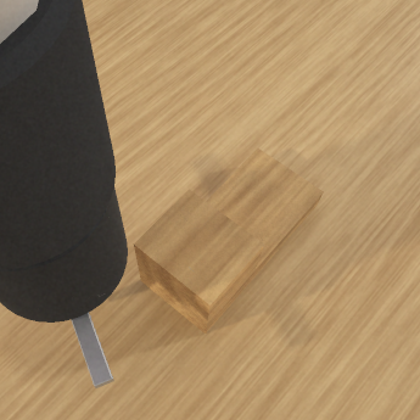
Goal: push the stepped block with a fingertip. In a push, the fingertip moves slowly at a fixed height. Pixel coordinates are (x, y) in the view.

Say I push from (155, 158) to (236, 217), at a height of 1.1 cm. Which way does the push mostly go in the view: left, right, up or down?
right

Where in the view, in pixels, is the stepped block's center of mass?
(219, 244)

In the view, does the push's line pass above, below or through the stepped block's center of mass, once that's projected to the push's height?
Above it

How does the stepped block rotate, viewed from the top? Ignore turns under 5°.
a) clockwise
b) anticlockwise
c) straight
a
